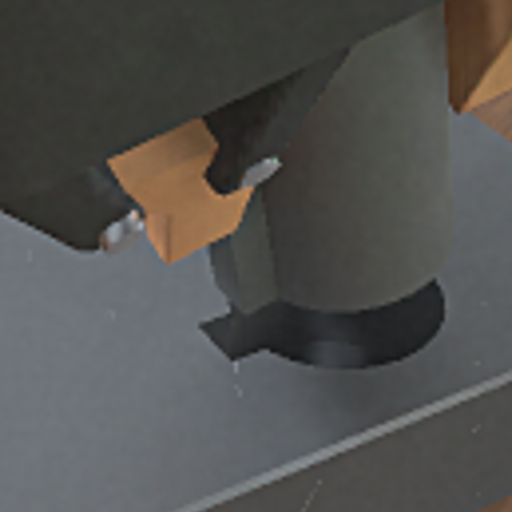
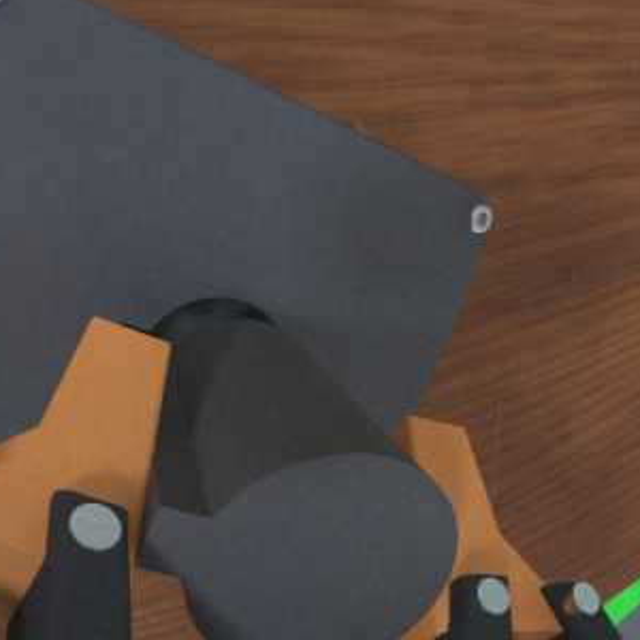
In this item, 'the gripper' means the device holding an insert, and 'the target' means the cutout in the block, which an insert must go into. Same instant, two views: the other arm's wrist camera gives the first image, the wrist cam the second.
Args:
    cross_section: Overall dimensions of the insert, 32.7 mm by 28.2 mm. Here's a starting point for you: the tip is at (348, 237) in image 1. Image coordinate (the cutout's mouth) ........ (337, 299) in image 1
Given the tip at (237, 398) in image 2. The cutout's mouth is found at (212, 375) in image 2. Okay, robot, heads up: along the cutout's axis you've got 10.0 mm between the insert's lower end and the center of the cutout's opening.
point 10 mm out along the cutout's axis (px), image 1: (341, 239)
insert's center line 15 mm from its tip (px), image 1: (338, 147)
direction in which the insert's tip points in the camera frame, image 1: [0.09, 0.73, 0.68]
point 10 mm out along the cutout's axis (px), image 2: (231, 397)
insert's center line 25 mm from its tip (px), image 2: (269, 464)
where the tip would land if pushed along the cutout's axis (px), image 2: (217, 376)
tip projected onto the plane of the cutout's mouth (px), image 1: (343, 296)
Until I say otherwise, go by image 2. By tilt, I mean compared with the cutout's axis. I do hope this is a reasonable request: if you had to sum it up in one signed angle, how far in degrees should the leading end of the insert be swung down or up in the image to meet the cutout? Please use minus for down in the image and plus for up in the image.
+4°
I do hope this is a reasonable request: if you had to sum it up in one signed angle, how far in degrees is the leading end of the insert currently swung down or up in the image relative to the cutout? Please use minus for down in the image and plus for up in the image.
-4°
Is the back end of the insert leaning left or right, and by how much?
Left, 10°
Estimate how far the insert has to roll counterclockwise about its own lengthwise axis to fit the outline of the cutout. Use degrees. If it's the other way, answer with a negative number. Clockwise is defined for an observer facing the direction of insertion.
-1
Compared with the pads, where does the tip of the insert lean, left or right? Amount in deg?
0°
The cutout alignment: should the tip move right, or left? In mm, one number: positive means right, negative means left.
-1
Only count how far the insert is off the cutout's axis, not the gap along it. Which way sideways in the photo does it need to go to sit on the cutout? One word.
left
